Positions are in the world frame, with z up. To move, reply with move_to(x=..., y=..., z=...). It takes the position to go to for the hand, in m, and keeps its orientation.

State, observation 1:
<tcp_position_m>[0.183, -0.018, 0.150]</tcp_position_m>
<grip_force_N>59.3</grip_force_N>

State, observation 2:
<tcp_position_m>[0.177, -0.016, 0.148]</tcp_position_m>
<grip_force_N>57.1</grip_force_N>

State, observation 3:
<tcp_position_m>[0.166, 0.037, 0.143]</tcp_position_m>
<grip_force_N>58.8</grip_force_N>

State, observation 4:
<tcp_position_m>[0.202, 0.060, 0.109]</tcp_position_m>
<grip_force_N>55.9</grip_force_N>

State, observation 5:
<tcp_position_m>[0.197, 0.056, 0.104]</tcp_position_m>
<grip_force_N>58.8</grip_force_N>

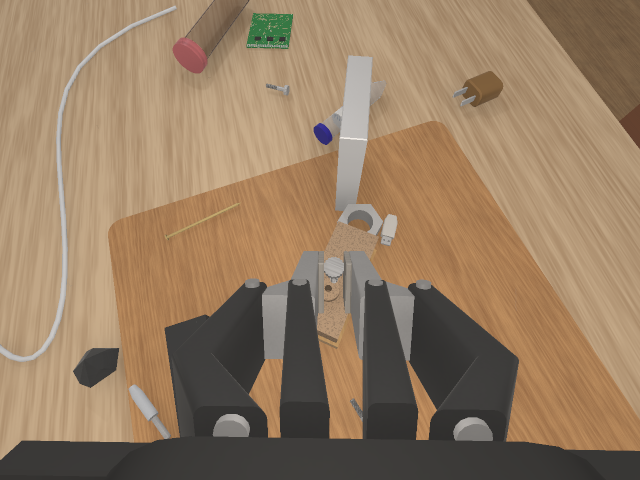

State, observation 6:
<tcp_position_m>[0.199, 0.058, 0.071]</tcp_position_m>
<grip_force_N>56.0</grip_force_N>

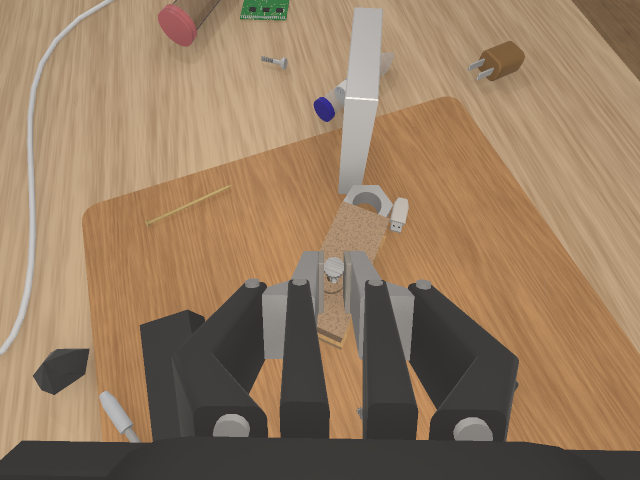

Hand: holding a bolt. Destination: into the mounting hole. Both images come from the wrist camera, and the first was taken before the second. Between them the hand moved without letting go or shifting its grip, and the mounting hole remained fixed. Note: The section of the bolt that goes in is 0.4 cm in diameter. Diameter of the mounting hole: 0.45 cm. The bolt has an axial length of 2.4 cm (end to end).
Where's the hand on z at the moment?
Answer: 0.071
